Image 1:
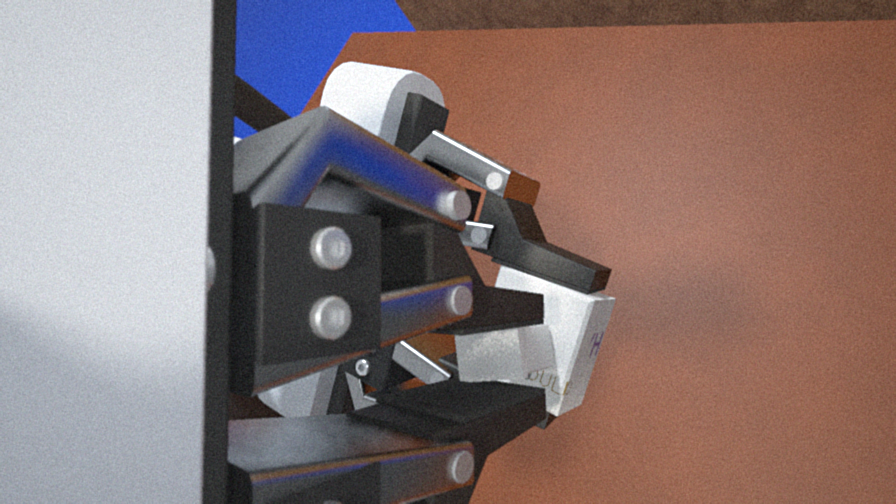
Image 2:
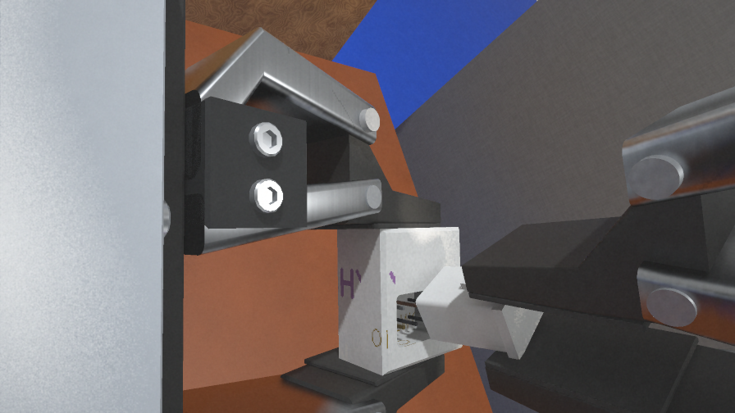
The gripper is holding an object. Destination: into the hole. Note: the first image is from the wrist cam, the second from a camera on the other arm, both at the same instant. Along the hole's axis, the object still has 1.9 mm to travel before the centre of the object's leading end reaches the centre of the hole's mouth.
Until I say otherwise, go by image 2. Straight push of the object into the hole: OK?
Not yet. Tilt the object's rear end 4° toward the bottom of the picture and 3° toward the viewer, pivoting on its leading end. Turn it 28° clockwise, as seen from its rear end. Move the object 4 mm toward the bottom of the picture and 3 mm toward the viewer. Then push it straight in.

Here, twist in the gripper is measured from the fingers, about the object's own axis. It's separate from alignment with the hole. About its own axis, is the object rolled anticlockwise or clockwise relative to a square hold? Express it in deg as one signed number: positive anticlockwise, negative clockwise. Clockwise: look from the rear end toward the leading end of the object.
9
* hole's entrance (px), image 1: (511, 349)
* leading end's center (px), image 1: (525, 346)
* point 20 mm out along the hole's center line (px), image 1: (467, 358)
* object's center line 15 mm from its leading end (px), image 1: (498, 351)
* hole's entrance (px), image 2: (419, 316)
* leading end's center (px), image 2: (438, 301)
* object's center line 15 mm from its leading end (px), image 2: (499, 307)
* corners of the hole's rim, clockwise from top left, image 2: (396, 295), (439, 287), (440, 335), (397, 348)
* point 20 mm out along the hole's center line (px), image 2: (500, 333)
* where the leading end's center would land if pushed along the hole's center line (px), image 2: (431, 300)
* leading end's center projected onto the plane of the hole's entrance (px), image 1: (528, 345)

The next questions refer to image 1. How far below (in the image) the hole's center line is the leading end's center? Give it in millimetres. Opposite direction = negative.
0

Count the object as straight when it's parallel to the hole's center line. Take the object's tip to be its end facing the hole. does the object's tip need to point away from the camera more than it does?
no

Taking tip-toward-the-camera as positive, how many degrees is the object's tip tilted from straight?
-5 degrees
